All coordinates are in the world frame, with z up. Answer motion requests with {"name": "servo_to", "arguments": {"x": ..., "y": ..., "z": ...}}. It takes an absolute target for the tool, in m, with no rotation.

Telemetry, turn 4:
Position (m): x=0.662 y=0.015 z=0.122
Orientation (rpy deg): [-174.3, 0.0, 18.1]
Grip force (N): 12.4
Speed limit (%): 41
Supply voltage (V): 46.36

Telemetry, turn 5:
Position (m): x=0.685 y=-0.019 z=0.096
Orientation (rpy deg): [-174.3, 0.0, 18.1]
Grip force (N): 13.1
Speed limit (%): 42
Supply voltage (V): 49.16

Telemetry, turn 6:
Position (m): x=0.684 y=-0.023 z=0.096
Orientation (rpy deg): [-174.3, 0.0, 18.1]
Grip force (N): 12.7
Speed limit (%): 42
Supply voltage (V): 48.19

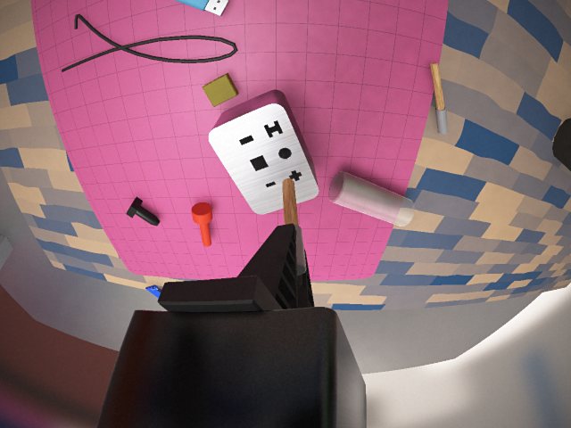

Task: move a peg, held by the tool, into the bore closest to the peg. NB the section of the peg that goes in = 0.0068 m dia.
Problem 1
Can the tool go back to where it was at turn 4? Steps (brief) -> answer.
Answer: Now at x=0.684 y=-0.023 z=0.096
Move by x=-0.022 y=0.038 z=0.026
x: 0.684 - 0.022 = 0.662
y: -0.023 + 0.038 = 0.015
z: 0.096 + 0.026 = 0.122
Answer: {"name": "servo_to", "arguments": {"x": 0.662, "y": 0.015, "z": 0.122}}

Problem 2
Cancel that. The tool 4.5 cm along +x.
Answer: {"name": "servo_to", "arguments": {"x": 0.729, "y": -0.023, "z": 0.096}}

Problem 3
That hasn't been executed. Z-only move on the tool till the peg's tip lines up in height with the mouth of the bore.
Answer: {"name": "servo_to", "arguments": {"x": 0.684, "y": -0.023, "z": 0.068}}
